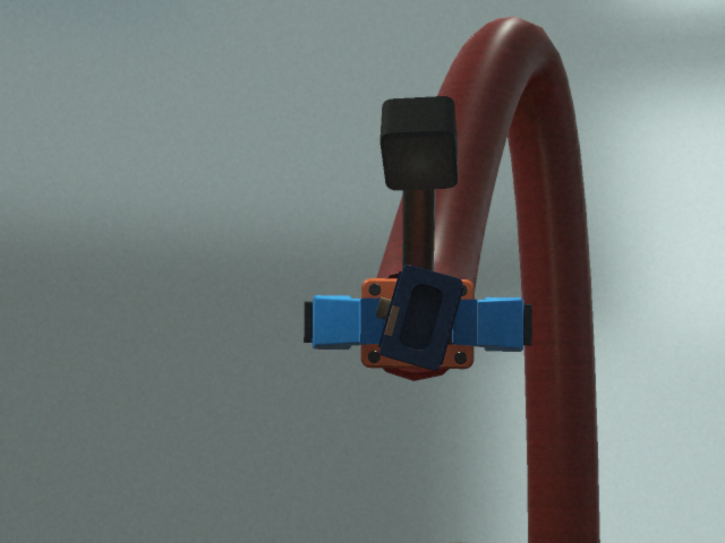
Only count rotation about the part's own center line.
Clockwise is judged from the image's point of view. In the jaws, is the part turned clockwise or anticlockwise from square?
Clockwise
